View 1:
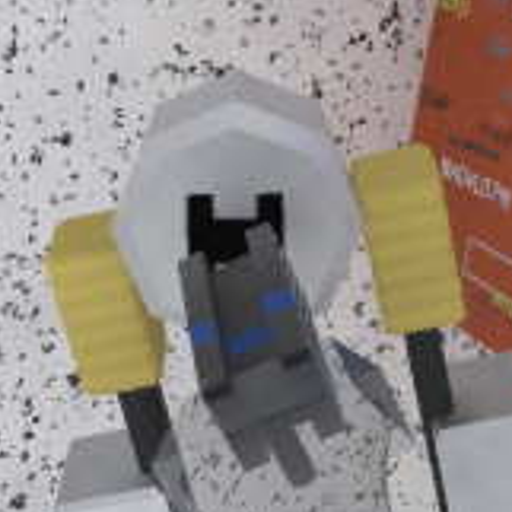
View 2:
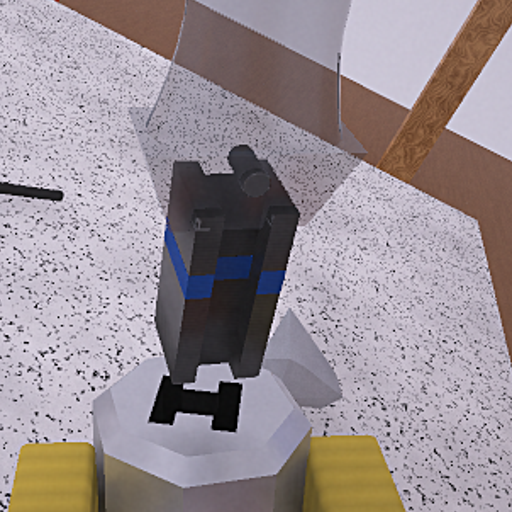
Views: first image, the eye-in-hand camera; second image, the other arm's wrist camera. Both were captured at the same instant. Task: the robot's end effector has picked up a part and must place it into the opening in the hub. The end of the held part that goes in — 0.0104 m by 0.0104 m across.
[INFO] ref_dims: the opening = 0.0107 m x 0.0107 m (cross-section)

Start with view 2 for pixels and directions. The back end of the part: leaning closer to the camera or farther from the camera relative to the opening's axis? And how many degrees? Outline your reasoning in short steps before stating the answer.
If it were straight, the part would be seen about 60° from end-on
It's seen about 46° from end-on
Its back end leans 60 - 46 = 14° closer to the camera, so its leading end points farther from the camera
=> 14° closer

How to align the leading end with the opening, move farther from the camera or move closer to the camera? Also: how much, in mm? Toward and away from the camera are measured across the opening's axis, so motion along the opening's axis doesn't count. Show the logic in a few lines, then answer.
View 2: leading end at [204, 350], opening at [197, 402]
View 1: leading end at [242, 277], opening at [235, 241]
Let g be the gap along the axis, d the offset away from view 2's camera, and s the offset to the right in view 2
s ≈ 0.6 mm
In view 2 it looks 6.1 mm out along the axis: 0.83 g + 0.56 d = 6.1
In view 1 it looks 3.8 mm out along the axis: 0.28 g - 0.94 d - 0.17 s = 3.8
Solving: g = 8.5 mm, d = -1.6 mm
=> 1.6 mm farther

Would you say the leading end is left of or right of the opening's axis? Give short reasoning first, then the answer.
Leading end at [204, 350], opening at [197, 402]
Gap along the axis ≈ 8.5 mm
Pushed straight in, it lands at [201, 409]
Its miss has a component of 4.8 px right
Scale that way ≈ 7.96 px/mm
Offset = 4.8 / 7.96 = 0.6 mm
=> right

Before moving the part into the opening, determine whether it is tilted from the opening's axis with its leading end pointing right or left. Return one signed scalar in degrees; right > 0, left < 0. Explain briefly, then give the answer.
Leading end at [204, 350]
30 mm back along its center line: [245, 126]
If it were straight, that would be at [213, 99]
The difference has a component of 31.2 px right
At about 10.07 px/mm, that's 31.2 / 10.07 = 3.1 mm
Its back end leans asin(3.1 / 30) = 6° that way, so its leading end points left
=> -6

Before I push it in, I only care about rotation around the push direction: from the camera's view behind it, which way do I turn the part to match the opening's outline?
Clockwise

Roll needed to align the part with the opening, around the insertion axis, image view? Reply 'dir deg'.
cw 23

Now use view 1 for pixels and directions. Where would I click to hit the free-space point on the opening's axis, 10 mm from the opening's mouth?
[234, 268]

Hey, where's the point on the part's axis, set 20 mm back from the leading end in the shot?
[269, 390]

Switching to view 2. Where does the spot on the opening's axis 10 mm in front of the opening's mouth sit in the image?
[199, 332]

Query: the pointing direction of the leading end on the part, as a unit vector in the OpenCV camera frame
[-0.09, 0.79, 0.61]

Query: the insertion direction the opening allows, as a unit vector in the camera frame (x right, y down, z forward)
[-0.01, 0.92, 0.39]

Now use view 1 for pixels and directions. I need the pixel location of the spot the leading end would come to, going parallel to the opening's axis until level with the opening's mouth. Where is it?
[242, 254]
